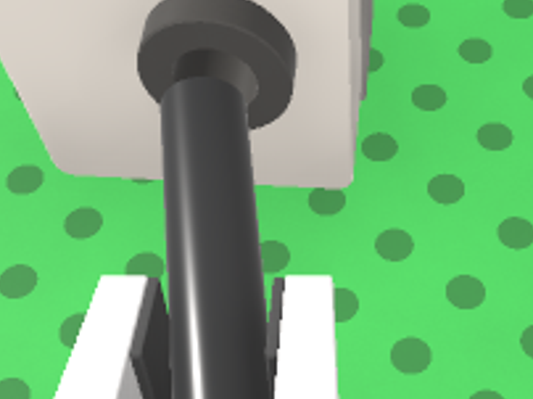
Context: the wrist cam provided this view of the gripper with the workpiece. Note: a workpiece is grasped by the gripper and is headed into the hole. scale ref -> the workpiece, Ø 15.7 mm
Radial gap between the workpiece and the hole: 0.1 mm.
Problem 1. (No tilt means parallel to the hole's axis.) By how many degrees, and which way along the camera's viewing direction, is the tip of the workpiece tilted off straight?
4° away from the camera
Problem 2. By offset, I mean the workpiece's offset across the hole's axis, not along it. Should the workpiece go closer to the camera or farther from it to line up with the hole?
Closer
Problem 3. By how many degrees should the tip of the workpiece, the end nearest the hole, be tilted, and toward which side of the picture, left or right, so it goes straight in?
11° to the right
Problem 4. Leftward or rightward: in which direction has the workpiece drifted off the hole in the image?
Leftward
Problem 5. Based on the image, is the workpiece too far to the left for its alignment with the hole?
Yes
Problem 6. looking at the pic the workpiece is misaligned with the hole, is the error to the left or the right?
to the left
